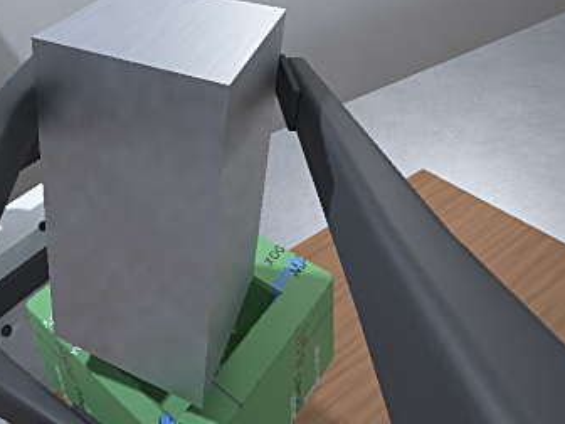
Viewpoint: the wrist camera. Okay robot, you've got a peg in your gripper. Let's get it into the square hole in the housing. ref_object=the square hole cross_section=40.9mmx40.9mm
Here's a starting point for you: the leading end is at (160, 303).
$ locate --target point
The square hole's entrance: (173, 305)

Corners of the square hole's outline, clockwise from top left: (69, 317), (170, 228), (277, 293), (176, 418)
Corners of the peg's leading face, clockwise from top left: (131, 228), (253, 274), (202, 408), (53, 335)
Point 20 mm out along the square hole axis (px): (164, 250)
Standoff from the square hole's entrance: 4.7 mm
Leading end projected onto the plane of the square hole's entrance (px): (162, 315)

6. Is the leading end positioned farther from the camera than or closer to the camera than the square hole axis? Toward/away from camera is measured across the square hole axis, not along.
Closer

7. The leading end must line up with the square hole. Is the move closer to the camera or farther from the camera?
Farther

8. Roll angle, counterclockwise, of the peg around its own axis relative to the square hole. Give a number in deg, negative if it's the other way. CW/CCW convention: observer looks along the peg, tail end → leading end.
19

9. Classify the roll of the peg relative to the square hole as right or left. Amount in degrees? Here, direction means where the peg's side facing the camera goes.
Right, 19°

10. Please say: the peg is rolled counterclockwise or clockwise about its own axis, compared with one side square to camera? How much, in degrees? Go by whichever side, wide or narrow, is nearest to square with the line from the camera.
Clockwise, 24°

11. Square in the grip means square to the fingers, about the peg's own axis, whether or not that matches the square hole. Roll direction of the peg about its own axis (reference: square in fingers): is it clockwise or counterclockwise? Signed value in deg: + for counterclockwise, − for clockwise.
-24

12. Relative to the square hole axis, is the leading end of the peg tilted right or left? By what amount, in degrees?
Left, 8°

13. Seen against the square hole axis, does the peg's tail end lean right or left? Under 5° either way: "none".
Right

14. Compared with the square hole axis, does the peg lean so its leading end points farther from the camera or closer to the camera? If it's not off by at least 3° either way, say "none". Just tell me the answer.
none

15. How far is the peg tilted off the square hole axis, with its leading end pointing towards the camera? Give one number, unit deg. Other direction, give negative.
-2
